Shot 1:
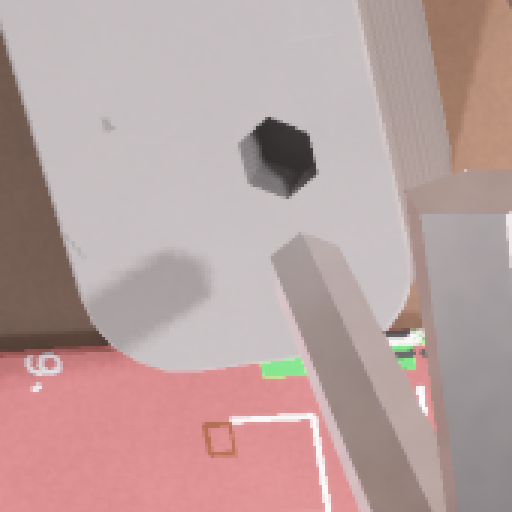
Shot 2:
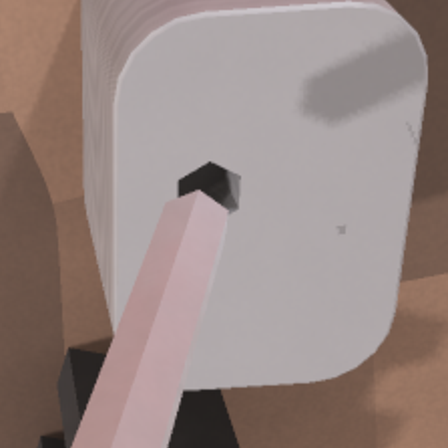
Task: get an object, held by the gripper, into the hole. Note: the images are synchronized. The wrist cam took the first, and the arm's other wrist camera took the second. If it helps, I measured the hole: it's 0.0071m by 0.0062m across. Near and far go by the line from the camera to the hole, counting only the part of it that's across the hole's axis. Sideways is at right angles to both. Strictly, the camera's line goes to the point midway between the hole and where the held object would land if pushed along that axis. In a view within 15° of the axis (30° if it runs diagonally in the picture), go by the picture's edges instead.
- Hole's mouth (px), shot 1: (278, 158)
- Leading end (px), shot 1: (306, 268)
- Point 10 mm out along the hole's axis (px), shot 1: (255, 193)
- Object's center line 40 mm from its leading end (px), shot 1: (395, 466)
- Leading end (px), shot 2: (195, 221)
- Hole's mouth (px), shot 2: (208, 194)
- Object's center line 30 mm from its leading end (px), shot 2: (134, 407)
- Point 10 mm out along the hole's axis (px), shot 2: (227, 240)
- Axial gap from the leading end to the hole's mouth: 15.5 mm
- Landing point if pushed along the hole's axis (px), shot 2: (168, 150)
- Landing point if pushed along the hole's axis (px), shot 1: (338, 208)
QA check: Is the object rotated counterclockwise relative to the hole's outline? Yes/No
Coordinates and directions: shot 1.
No
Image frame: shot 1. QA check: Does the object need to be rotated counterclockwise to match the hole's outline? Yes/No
Yes
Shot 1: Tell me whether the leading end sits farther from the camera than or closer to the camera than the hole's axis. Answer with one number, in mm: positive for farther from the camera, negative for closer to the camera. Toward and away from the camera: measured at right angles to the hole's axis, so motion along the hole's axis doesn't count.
1.0
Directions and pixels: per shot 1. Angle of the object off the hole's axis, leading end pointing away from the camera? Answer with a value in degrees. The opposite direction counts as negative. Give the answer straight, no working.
11
